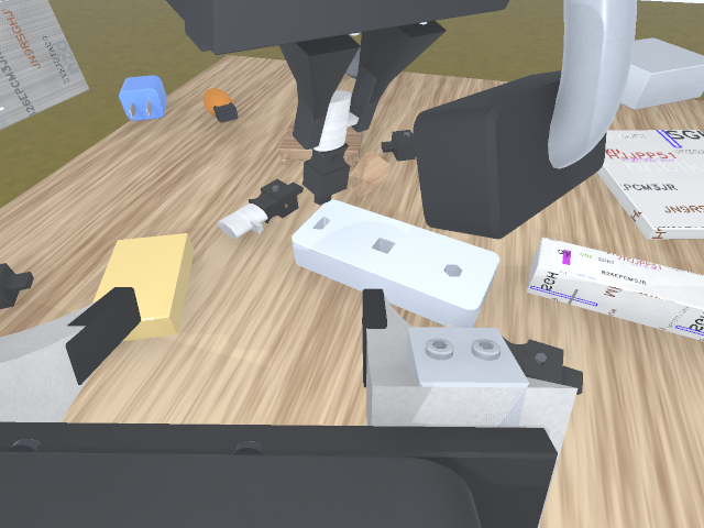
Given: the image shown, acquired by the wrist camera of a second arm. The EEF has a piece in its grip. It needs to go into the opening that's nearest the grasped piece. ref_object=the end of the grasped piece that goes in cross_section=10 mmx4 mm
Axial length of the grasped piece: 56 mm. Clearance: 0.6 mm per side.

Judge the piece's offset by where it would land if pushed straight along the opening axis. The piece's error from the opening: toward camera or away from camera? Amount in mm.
Away from camera, 4.0 mm.

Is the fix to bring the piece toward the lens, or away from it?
Toward the lens, 4.0 mm.

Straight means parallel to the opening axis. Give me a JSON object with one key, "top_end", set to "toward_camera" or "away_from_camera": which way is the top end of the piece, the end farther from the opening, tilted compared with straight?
{"top_end": "toward_camera"}

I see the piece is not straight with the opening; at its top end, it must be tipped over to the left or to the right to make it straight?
It must be tipped to the left.

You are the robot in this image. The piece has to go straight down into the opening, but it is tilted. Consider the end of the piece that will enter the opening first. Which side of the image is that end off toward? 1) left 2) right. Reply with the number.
1

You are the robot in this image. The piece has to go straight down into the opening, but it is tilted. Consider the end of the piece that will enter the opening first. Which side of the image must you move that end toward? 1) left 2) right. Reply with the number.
2

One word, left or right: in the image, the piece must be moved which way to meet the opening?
left

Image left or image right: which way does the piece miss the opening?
Image right

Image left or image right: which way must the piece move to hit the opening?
Image left

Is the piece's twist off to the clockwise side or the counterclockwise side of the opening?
clockwise

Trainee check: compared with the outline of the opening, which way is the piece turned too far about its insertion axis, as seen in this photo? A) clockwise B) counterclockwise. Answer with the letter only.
A
